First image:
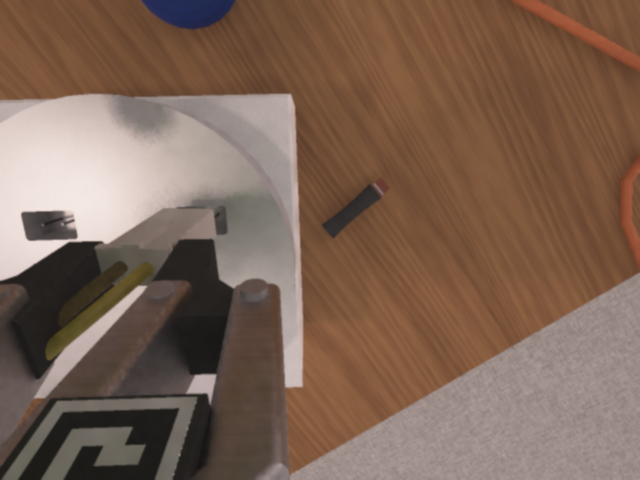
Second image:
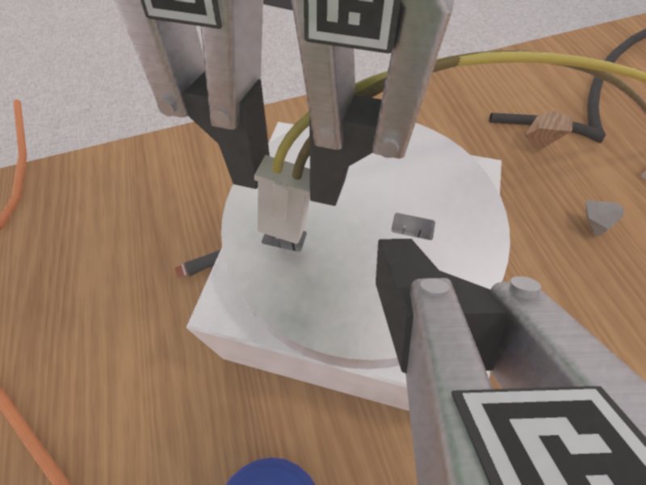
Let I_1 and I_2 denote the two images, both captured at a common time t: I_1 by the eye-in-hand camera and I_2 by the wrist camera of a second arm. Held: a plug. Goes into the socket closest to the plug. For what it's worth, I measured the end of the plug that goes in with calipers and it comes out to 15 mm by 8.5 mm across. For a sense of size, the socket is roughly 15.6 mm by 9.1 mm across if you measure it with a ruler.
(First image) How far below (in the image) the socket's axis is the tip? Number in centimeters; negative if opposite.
-0.16
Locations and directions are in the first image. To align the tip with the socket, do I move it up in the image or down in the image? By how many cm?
down, 0.16 cm
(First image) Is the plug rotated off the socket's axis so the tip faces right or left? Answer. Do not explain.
right
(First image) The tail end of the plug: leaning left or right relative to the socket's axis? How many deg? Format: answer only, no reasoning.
left, 9°
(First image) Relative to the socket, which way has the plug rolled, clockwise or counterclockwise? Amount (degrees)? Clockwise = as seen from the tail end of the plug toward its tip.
clockwise, 1°
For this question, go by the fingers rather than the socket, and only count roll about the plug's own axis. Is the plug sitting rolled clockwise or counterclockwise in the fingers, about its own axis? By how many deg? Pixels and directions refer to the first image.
counterclockwise, 1°
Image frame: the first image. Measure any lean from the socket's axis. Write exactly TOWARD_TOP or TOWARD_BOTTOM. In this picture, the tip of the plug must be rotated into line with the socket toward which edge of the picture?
TOWARD_BOTTOM
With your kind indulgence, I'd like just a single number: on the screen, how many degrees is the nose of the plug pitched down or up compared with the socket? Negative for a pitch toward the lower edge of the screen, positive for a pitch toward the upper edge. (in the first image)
+8°
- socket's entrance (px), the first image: (201,221)
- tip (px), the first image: (189,222)
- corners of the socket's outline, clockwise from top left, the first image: (173,207), (225,205), (228,234), (177,236)
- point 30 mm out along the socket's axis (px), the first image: (166,248)
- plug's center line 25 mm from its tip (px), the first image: (141,261)
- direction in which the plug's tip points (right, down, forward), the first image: [0.12, -0.38, 0.92]
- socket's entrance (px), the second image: (284,237)
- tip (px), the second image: (281,228)
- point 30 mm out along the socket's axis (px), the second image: (272,189)
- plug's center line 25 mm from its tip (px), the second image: (286,179)
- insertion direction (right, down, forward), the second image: [0.03, 0.49, 0.87]
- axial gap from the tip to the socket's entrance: 0.93 cm
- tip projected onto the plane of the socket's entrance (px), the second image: (284,241)
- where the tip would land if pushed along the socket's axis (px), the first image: (198,215)
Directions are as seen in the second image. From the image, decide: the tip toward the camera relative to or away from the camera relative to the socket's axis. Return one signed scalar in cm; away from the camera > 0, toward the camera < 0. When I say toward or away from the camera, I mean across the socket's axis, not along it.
-0.17
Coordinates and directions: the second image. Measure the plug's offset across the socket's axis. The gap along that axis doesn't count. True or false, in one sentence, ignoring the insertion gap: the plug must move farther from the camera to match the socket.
True, it must move farther from the camera.
